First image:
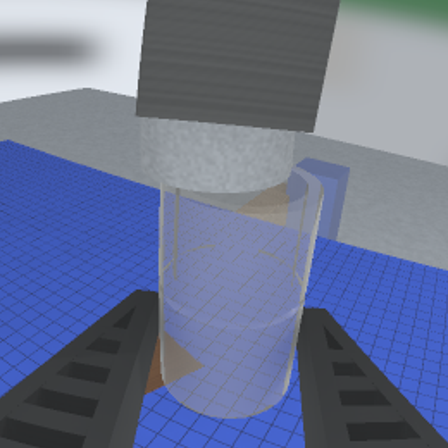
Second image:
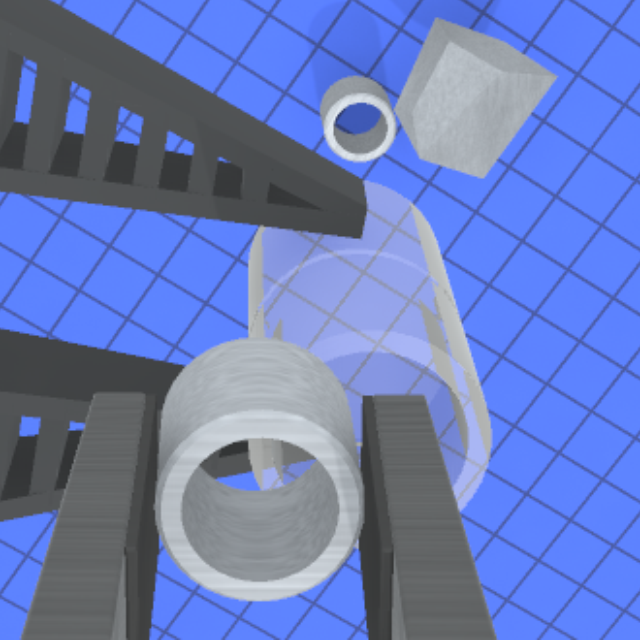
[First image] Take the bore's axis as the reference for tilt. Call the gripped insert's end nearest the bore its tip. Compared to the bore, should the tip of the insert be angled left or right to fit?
Left.

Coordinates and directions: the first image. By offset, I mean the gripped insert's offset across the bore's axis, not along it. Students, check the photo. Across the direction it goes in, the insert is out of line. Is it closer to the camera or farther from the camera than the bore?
Closer

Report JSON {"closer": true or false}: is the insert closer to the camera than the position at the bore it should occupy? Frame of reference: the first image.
{"closer": true}

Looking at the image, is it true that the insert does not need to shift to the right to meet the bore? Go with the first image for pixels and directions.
No

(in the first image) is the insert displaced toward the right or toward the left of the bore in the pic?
toward the left

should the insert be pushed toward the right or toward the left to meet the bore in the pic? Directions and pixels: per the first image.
toward the right
